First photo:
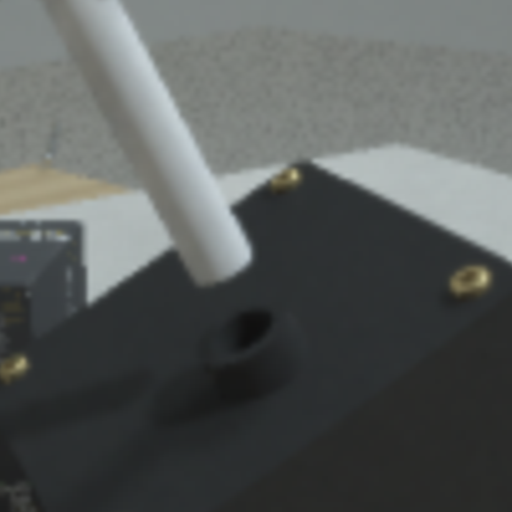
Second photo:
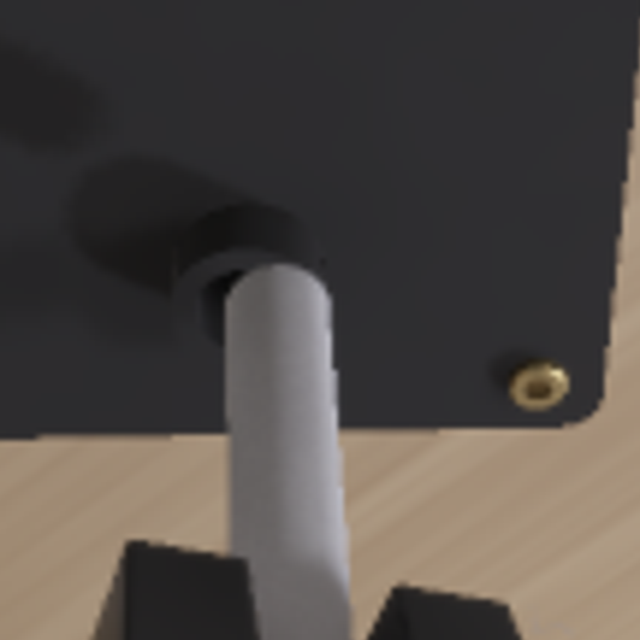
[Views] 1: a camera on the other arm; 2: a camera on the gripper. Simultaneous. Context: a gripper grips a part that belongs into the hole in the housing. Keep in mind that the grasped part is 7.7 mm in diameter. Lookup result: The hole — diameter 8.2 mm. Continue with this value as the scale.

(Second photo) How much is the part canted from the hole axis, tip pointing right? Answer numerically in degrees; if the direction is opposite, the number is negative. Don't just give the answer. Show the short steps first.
Tip at (276, 308)
30 mm back along its center line: (288, 568)
If it were straight, that would be at (263, 598)
The difference has a component of 22.3 px right
At about 15.46 px/mm, that's 22.3 / 15.46 = 1.4 mm
Its tail end leans asin(1.4 / 30) = 3° that way, so its tip points left
Final answer: -3
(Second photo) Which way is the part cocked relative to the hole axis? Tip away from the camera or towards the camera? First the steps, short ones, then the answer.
If it were straight, the part would be seen about 39° from end-on
It's seen about 34° from end-on
Its tail end leans 39 - 34 = 5° towards the camera, so its tip points away from the camera
Final answer: Away
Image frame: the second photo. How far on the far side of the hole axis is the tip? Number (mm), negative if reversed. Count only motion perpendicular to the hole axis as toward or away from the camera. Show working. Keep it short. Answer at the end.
The second photo: tip at (276, 308), hole at (246, 310)
The first photo: tip at (222, 267), hole at (242, 331)
Let g be the gap along the axis, d the offset away from the second photo's camera, and s the offset to the right in the second photo
s ≈ 2.3 mm
In the second photo it looks -0.3 mm out along the axis: 0.63 g + 0.78 d - 0.01 s = -0.3
In the first photo it looks 7.7 mm out along the axis: 0.88 g - 0.48 d + 0.04 s = 7.7
Solving: g = 5.9 mm, d = -5.1 mm
Final answer: -5.1
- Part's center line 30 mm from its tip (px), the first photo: (103, 45)
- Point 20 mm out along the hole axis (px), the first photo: (161, 194)
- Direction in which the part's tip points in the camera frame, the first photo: [0.48, 0.84, 0.25]
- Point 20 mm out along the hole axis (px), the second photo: (235, 486)
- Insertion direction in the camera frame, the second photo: [0.10, -0.76, 0.64]
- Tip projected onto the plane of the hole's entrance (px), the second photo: (278, 259)
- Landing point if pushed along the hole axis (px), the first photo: (245, 305)
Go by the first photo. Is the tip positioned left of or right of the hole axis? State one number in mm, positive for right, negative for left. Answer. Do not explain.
1.9
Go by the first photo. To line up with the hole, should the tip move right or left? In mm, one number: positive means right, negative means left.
-1.9
